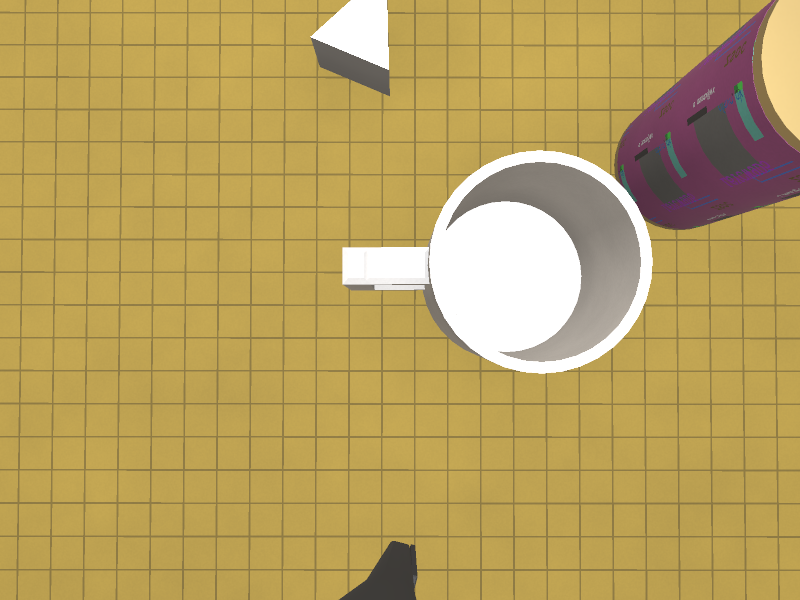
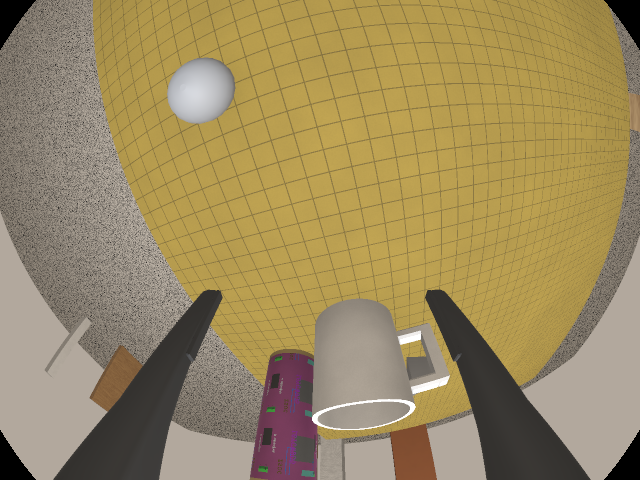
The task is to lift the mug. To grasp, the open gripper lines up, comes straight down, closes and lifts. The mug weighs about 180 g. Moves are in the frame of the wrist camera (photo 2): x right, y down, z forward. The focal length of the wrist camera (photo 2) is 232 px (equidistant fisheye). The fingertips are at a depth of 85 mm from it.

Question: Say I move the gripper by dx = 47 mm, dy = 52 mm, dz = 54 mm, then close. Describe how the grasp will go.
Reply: A finger hits the mug on the way in.

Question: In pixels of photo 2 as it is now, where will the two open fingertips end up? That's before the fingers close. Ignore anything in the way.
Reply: [331, 351] and [444, 341]

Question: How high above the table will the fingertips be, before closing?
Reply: 45 mm
